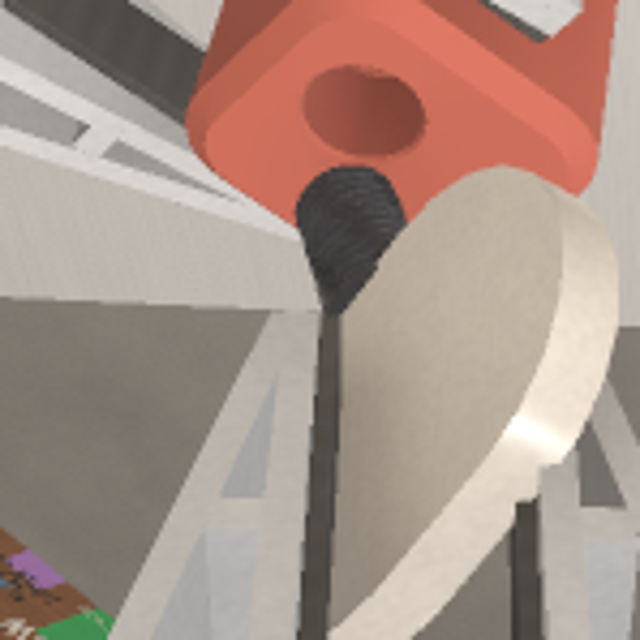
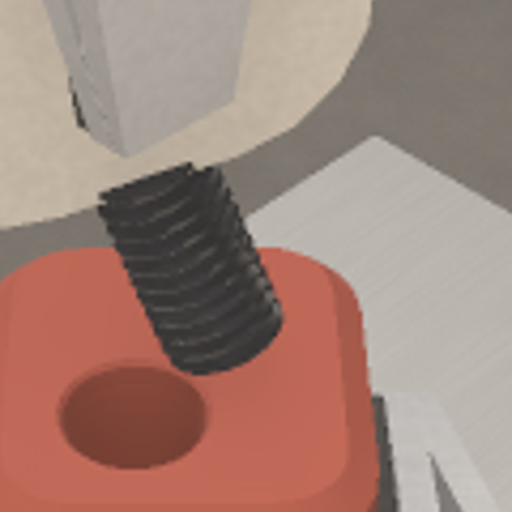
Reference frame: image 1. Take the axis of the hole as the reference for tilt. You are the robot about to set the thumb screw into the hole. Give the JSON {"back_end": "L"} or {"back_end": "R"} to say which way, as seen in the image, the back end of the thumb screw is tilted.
{"back_end": "R"}
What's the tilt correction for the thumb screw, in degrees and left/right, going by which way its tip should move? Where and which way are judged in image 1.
17.6° right
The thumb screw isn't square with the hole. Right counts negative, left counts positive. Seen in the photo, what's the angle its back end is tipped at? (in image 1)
-17.6°
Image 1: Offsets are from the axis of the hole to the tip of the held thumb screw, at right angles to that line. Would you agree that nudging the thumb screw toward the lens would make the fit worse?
No
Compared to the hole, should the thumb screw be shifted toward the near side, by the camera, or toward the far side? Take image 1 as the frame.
Toward the near side, 6.7 mm.
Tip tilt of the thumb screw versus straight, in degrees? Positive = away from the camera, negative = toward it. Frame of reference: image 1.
+15.1°
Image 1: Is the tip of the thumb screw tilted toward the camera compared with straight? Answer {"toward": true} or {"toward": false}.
{"toward": false}
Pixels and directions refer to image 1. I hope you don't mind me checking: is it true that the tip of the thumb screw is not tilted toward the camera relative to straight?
Yes
